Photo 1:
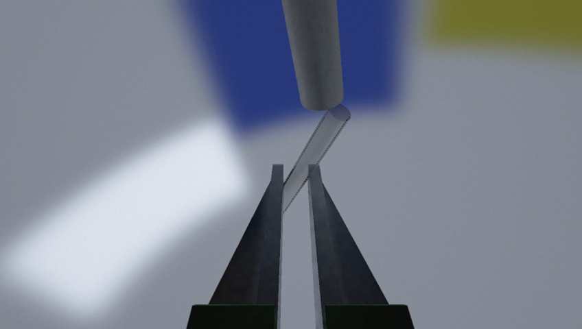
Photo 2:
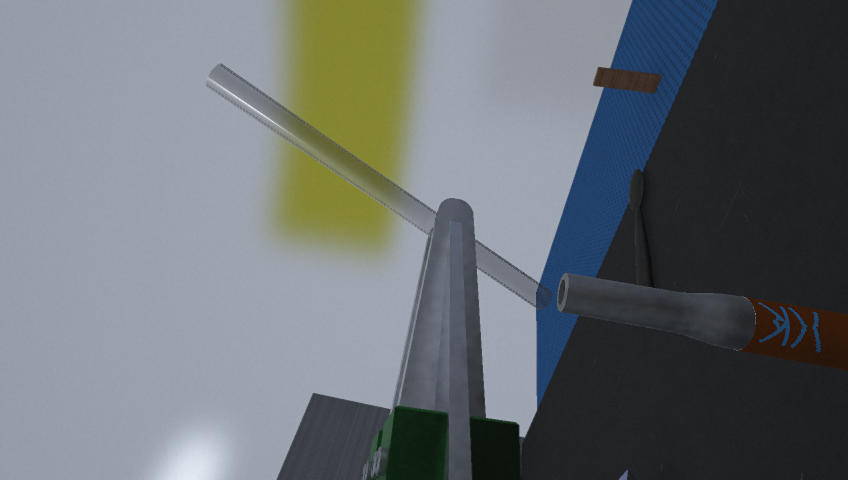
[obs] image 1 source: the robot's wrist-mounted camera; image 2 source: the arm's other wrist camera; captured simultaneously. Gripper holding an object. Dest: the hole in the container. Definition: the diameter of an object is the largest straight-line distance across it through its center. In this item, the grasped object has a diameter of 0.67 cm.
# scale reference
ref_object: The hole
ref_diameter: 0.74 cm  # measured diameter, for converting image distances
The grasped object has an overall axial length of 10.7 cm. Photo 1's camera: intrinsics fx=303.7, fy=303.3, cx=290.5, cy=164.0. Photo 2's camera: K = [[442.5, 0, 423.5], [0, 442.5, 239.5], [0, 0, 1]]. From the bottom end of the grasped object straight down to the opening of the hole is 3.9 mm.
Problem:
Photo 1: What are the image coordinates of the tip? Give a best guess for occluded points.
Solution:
x=339, y=111
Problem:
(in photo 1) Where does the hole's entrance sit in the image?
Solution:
x=322, y=99
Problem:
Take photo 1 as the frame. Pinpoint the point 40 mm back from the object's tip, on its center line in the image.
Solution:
x=292, y=186
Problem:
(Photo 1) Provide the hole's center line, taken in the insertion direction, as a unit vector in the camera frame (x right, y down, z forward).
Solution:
[-0.18, -0.71, -0.68]
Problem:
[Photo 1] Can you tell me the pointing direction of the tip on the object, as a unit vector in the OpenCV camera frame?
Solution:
[0.32, -0.56, -0.77]
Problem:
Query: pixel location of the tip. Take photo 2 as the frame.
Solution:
x=544, y=300
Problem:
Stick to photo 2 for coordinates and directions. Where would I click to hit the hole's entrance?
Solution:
x=561, y=292
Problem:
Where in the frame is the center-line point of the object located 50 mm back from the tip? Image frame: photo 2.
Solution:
x=406, y=206
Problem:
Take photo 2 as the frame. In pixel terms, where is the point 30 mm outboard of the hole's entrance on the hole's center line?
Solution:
x=459, y=274
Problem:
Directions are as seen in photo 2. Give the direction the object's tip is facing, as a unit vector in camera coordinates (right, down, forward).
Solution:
[0.81, 0.54, 0.23]
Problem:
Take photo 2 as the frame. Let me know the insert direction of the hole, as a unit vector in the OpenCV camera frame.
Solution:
[0.98, 0.17, -0.10]
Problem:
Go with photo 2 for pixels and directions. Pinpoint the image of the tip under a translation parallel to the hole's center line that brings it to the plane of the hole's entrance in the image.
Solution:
x=557, y=302
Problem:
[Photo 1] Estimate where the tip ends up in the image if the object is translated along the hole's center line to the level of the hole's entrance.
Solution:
x=338, y=99
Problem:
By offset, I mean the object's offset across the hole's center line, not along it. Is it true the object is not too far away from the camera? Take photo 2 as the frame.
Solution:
No
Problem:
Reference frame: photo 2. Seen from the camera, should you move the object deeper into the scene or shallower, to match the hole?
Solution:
Shallower
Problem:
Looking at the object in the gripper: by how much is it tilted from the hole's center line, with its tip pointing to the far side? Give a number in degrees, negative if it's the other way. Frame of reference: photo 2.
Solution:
22
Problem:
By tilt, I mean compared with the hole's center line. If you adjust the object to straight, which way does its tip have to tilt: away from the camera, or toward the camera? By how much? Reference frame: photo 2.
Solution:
Toward the camera, 22 degrees
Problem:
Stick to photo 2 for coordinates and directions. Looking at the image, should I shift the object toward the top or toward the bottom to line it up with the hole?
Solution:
Shift it toward the top of the image.
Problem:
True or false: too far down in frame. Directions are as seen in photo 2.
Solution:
True
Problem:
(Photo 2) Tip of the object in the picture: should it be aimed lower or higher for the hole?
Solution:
higher
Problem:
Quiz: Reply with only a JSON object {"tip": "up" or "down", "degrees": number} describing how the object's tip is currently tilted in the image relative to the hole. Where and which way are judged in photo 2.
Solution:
{"tip": "down", "degrees": 22}
